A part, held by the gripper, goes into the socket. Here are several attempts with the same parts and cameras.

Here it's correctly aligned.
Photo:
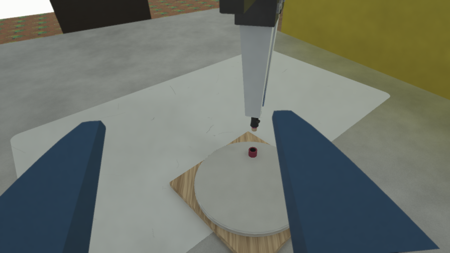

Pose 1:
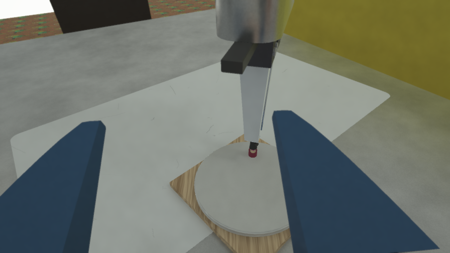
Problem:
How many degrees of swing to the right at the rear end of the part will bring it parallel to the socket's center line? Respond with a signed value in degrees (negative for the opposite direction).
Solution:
0.1

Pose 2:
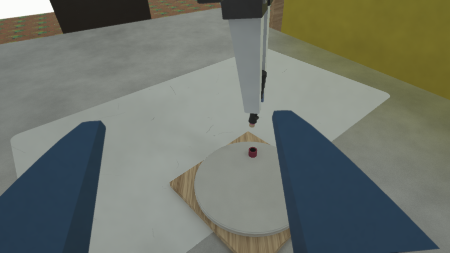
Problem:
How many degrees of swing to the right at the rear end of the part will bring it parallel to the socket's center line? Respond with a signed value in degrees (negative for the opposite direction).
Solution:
-4.7

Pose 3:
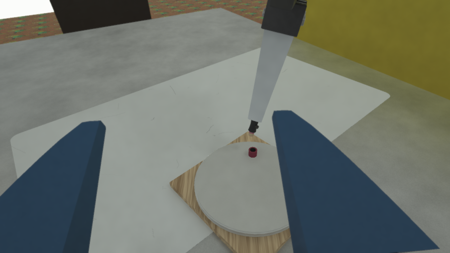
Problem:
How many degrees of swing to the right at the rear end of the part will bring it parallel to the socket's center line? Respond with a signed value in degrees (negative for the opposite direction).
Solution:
-10.8

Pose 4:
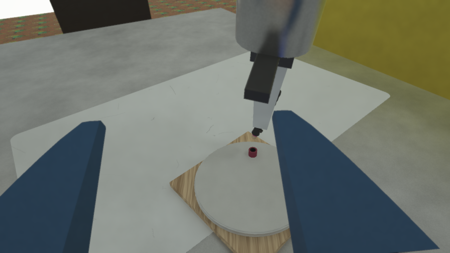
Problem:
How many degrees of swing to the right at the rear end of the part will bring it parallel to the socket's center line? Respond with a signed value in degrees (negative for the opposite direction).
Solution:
-16.3

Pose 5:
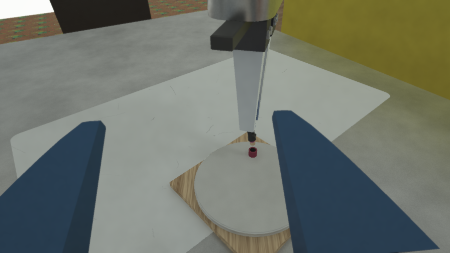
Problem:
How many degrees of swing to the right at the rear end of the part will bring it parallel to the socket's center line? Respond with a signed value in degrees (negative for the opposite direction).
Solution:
10.1
